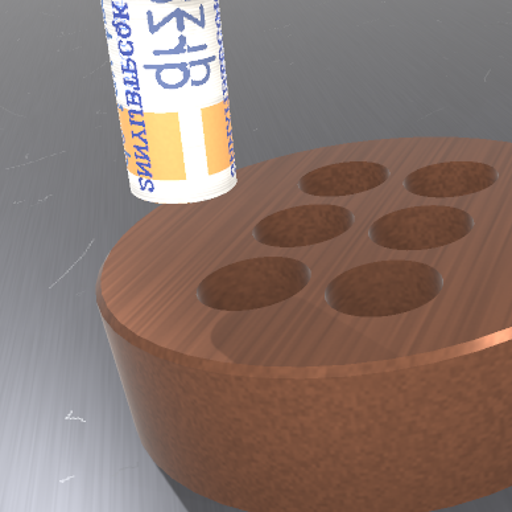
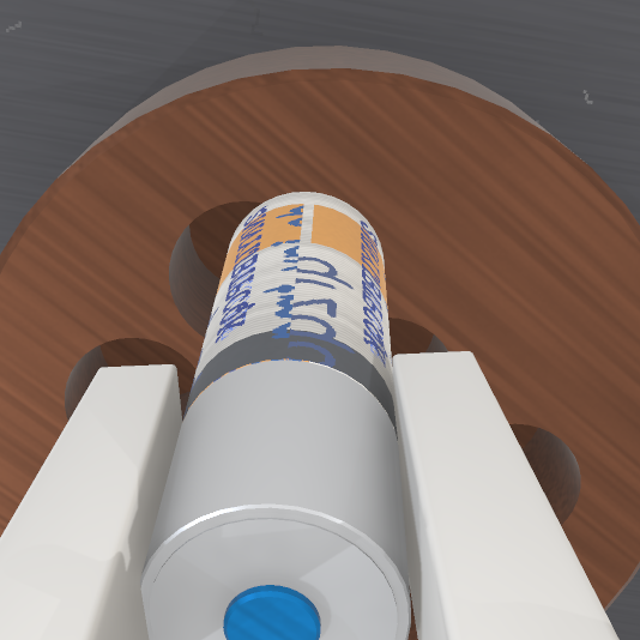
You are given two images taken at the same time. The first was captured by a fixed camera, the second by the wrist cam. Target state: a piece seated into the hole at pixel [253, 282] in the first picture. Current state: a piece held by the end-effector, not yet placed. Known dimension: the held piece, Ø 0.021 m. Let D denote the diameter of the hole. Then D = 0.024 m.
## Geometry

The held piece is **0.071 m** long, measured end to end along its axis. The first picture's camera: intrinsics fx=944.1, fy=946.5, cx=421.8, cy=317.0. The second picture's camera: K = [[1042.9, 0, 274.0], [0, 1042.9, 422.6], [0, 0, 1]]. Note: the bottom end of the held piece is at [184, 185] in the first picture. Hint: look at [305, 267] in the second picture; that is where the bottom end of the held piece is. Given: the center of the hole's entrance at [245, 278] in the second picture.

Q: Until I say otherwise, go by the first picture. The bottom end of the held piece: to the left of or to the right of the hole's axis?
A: left
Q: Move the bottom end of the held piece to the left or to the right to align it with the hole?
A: right
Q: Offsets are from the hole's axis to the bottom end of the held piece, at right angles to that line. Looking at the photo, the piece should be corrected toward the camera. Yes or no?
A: Yes
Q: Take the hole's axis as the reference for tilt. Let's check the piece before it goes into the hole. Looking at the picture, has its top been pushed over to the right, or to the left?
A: Right
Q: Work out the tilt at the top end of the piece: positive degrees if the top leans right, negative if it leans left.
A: +6°
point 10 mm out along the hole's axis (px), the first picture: [244, 238]
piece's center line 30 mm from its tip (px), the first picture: [164, 34]
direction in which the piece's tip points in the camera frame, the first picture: [0.00, 0.87, 0.48]
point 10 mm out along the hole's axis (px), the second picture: [242, 298]
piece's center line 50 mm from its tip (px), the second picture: [286, 474]
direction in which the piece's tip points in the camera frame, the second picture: [0.06, -0.51, 0.86]
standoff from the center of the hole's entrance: 20.7 mm
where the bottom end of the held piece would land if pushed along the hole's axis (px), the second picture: [305, 227]
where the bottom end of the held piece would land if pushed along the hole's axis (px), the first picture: [206, 276]
